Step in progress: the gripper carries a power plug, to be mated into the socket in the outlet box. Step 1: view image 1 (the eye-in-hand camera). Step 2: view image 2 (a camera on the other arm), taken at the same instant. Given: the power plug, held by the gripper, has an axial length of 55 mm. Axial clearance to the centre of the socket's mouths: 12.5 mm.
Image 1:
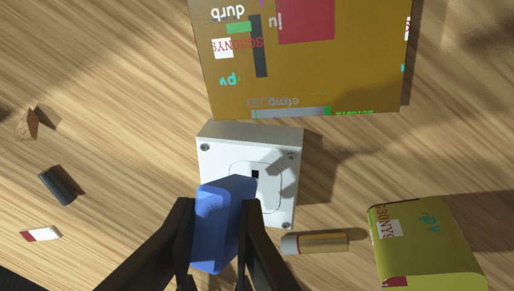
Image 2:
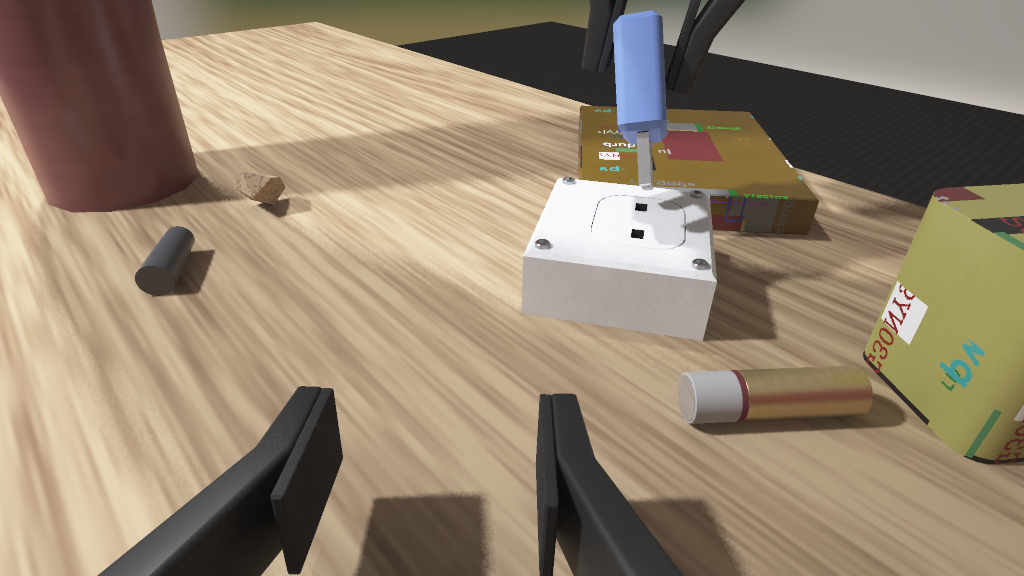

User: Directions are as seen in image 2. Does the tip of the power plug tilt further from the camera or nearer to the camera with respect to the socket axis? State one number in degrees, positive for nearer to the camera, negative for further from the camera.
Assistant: 27
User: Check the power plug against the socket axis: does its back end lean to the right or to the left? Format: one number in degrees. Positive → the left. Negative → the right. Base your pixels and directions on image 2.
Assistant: 11
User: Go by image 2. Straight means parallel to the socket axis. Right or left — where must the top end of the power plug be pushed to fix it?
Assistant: It must be pushed to the right.
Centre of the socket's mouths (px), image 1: x=254, y=188
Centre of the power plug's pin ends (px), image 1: x=252, y=201
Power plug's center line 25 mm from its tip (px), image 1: x=235, y=212
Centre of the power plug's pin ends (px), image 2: x=646, y=188
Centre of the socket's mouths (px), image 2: x=639, y=220
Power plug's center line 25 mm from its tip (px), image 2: x=643, y=116
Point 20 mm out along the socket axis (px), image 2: x=646, y=168
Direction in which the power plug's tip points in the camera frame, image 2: [0.06, 0.99, 0.08]
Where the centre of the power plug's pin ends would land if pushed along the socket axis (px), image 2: x=641, y=219
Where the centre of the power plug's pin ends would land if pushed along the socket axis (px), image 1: x=256, y=187
